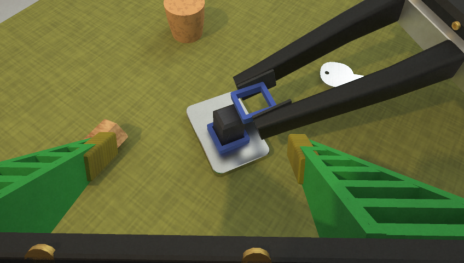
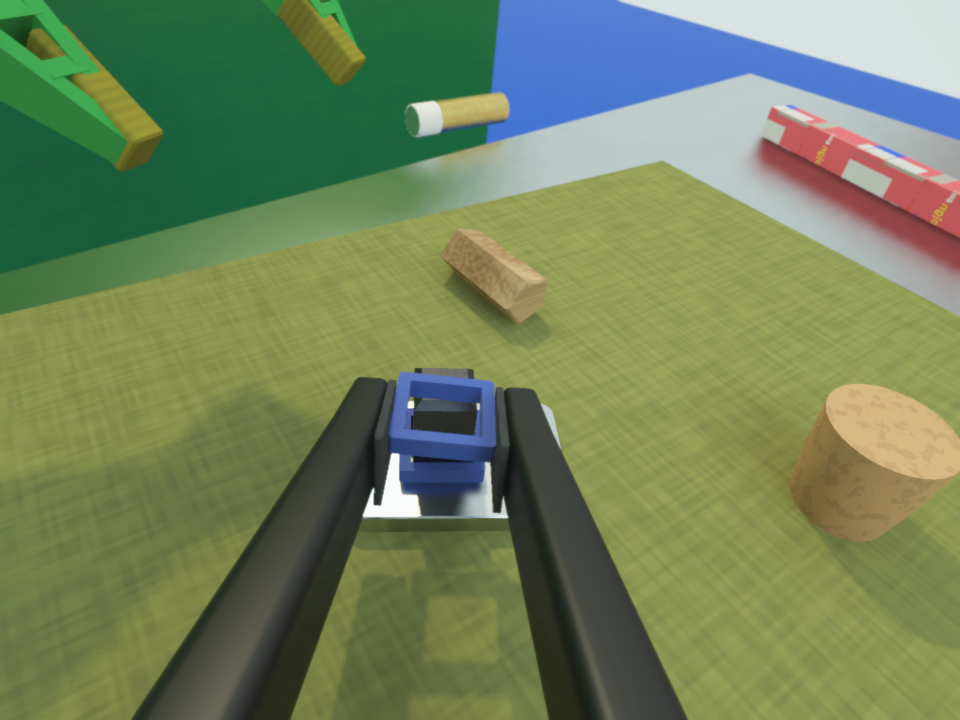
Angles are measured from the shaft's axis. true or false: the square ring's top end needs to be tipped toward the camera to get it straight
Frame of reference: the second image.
true

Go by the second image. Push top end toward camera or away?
toward

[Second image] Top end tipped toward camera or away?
away

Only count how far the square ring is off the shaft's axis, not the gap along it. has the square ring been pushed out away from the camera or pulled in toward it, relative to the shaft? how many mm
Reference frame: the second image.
pulled in toward the camera, 17 mm

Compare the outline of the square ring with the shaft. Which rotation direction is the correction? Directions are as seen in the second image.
Counterclockwise

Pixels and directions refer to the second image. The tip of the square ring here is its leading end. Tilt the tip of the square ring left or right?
Right
